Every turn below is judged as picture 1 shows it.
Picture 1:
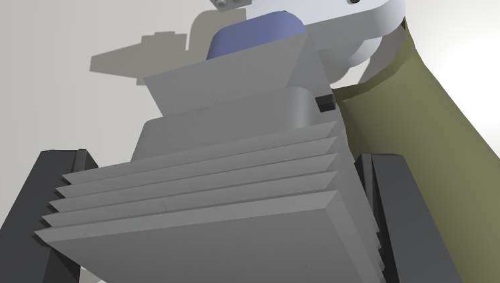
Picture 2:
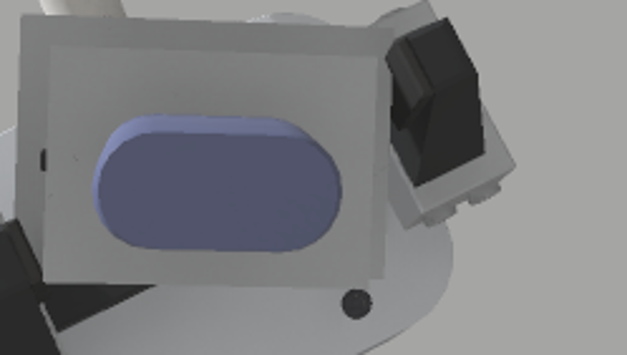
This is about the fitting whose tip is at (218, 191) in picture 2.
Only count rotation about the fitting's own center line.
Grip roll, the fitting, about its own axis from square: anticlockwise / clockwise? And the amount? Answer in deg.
anticlockwise, 26.3 deg
